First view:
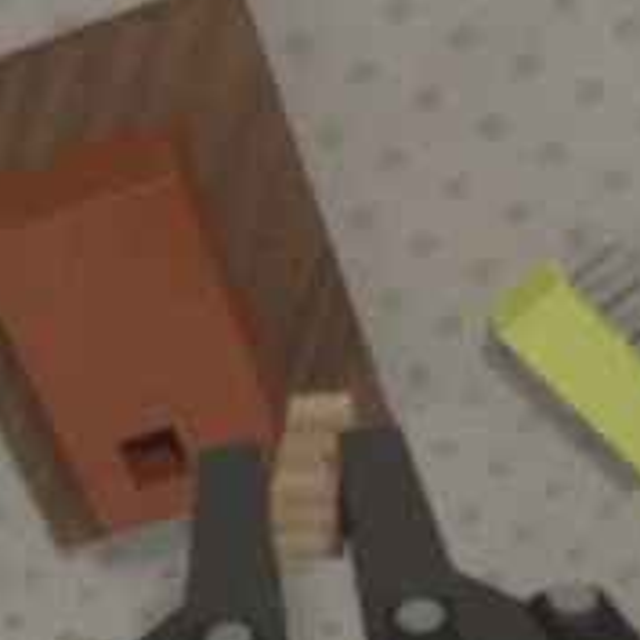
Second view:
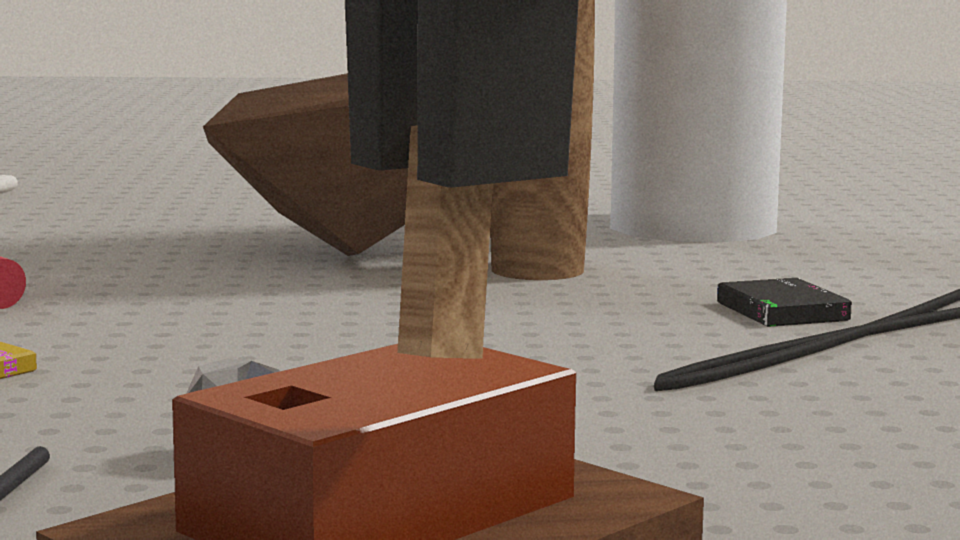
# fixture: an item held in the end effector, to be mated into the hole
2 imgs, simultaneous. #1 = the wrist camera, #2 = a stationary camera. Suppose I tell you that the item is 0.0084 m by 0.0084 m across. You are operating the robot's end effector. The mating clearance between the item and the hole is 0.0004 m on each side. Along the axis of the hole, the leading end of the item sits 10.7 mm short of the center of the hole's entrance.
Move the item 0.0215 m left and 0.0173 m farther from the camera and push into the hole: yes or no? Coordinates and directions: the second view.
No. Swing the item's rear end 4° left and 12° closer to the camera, pivoting on its tip. Roll it 11° counterclockwise, as seen from its rear end. Then make that move, and guide it straight in.
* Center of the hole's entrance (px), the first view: [155, 458]
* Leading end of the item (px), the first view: [324, 421]
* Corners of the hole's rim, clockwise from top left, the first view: [115, 443], [173, 425], [194, 472], [137, 490]
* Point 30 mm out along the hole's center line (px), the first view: [154, 586]
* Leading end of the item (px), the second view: [439, 355]
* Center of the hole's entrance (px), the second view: [287, 397]
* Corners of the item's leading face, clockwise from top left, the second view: [397, 352], [447, 354], [482, 358], [430, 357]
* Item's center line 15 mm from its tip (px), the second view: [446, 246]
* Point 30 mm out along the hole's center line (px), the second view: [284, 195]
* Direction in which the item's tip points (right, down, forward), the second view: [-0.06, 1.00, 0.00]
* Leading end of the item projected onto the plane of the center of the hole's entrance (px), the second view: [439, 430]
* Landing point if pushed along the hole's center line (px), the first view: [318, 381]

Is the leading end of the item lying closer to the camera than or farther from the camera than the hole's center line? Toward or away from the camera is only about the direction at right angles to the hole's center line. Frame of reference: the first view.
Closer

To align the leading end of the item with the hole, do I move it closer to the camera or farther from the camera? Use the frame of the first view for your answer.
Farther
